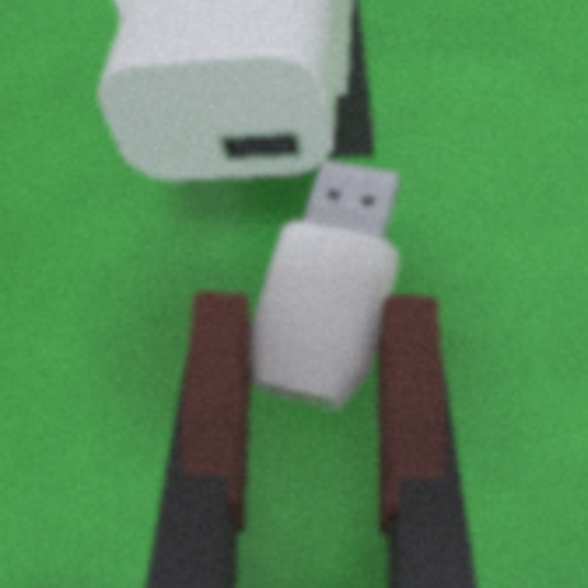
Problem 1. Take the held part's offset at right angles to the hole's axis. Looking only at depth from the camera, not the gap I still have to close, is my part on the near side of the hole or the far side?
It's on the near side.
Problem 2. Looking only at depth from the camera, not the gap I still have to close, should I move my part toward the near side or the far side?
Toward the far side.
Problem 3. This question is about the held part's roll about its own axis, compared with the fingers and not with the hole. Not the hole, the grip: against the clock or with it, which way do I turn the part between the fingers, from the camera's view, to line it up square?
with
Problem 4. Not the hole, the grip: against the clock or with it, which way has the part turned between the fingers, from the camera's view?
against
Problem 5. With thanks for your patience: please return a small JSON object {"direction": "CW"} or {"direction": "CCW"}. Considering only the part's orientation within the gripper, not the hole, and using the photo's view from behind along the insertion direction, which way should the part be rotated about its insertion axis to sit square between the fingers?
{"direction": "CW"}
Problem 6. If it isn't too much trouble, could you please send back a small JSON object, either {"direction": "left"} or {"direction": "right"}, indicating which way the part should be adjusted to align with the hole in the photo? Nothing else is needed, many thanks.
{"direction": "left"}
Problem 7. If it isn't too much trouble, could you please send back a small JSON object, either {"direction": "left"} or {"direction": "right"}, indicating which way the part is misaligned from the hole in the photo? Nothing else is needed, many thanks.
{"direction": "right"}
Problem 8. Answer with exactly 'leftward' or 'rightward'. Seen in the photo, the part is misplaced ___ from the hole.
rightward
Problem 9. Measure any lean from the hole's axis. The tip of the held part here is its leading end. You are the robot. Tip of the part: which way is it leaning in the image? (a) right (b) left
a
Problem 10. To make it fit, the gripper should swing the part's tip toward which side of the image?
Left
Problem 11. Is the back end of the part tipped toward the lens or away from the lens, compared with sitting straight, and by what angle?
Away from the lens, 14.8°
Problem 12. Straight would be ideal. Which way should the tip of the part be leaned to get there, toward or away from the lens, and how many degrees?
Away from the lens, 14.8°
